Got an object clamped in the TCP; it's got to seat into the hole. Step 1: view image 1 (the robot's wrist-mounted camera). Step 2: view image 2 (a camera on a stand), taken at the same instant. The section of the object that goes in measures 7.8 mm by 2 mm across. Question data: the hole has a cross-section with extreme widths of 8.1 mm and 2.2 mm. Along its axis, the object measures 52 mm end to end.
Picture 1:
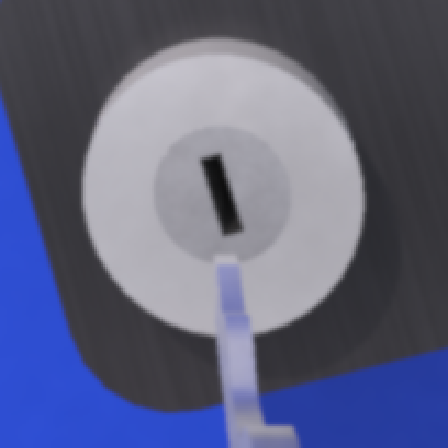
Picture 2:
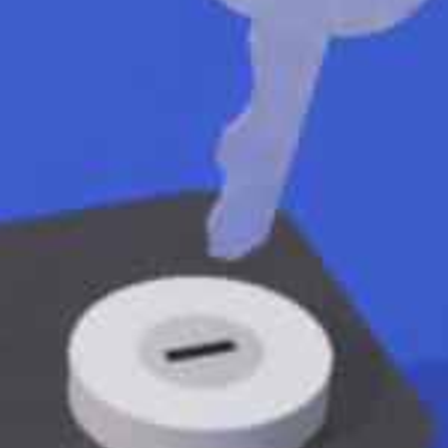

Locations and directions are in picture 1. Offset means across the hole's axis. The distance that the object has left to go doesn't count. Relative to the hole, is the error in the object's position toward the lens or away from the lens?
Away from the lens

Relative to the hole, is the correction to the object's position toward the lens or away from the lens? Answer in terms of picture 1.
Toward the lens

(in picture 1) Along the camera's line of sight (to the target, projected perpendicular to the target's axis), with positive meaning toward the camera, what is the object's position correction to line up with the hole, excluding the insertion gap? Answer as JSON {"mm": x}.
{"mm": 2}

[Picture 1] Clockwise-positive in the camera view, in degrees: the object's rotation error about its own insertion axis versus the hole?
17°

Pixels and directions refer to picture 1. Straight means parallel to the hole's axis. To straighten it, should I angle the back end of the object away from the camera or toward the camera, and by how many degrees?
Toward the camera, 12 degrees

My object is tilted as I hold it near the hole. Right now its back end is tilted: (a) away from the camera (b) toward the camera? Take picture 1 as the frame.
a

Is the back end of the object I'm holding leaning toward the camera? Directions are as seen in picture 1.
No.

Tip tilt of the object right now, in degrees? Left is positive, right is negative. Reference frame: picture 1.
+6°
